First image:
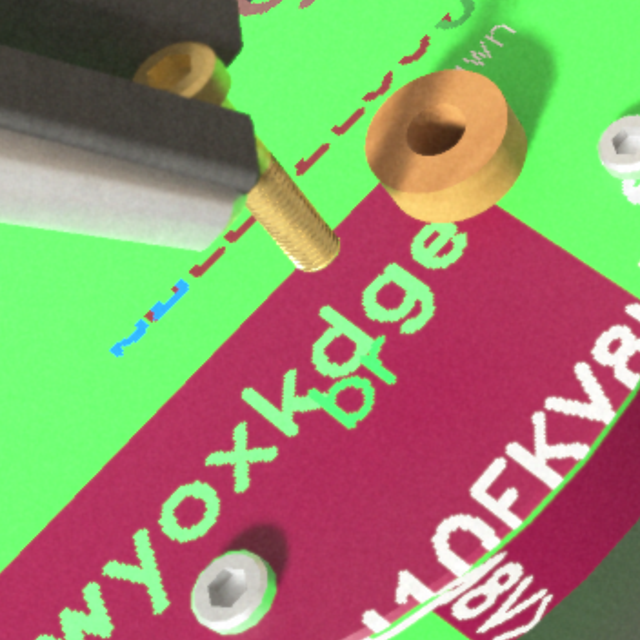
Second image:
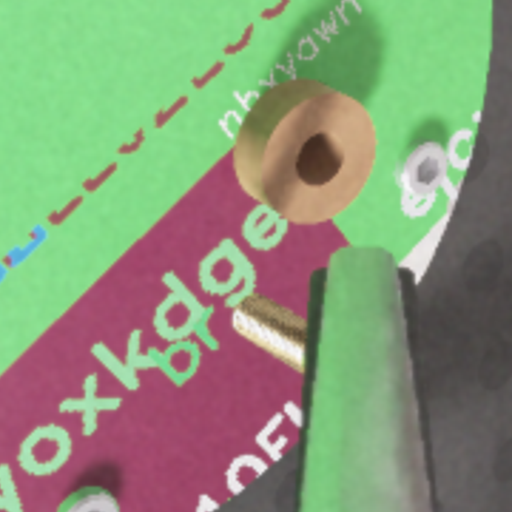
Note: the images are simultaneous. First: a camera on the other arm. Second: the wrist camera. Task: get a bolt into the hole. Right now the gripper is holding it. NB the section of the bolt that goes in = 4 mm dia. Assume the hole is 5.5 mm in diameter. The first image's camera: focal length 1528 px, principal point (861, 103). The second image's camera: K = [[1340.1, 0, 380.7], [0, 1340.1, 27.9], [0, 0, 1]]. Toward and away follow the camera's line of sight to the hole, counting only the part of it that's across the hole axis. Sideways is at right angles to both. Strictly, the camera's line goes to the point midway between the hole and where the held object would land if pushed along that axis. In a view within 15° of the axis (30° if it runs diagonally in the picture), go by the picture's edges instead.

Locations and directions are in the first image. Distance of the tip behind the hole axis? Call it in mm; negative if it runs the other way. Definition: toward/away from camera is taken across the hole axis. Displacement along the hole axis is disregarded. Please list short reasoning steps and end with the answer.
The first image: tip at (318, 252), hole at (436, 129)
The second image: tip at (250, 313), hole at (320, 159)
Let g be the gap along the axis, d the offset away from the first image's camera, and s the offset to the right in the first image
s ≈ -13.7 mm
In the first image it looks -3.1 mm out along the axis: 0.65 g + 0.76 d + 0.06 s = -3.1
In the second image it looks 1.5 mm out along the axis: 0.63 g - 0.66 d + 0.4 s = 1.5
Solving: g = 4.2 mm, d = -6.6 mm
Final answer: -6.6
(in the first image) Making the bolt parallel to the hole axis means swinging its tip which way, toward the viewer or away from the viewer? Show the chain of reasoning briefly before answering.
Tip at (318, 252)
20 mm back along its center line: (190, 96)
If it were straight, that would be at (193, 117)
The difference has a component of 20.5 px away from the viewer
At about 10.05 px/mm, that's 20.5 / 10.05 = 2.0 mm
Its tail end leans asin(2.0 / 20) = 6° that way, so its tip points toward the viewer
Final answer: Away
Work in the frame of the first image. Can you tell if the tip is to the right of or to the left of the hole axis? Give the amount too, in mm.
Left, 13.7 mm
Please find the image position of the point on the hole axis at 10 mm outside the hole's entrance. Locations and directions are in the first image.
(390, 64)
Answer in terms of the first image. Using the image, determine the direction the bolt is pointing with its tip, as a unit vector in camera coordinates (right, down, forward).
[0.19, 0.63, 0.75]
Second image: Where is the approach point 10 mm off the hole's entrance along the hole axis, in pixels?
(382, 194)
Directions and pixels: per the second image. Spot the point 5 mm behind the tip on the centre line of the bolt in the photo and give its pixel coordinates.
(279, 331)
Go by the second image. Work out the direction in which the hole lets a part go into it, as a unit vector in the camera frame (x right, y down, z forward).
[-0.58, -0.24, 0.77]
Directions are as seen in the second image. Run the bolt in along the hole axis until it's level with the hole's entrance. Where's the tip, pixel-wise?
(227, 295)
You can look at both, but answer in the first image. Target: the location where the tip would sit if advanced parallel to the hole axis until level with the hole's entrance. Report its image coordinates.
(339, 275)
